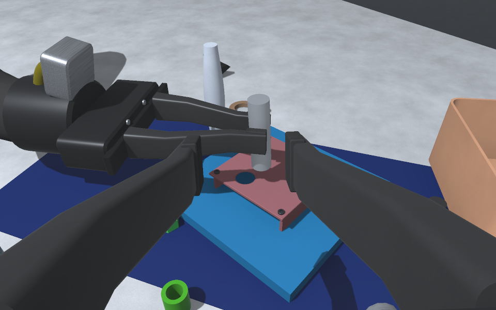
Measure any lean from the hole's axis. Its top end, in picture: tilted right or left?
left
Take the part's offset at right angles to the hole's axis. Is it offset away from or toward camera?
Toward
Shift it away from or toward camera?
Away
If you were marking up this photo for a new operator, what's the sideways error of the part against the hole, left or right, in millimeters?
Right, 15.3 mm
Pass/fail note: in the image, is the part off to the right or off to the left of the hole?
Off to the right
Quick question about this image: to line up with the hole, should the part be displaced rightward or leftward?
It should be displaced leftward.
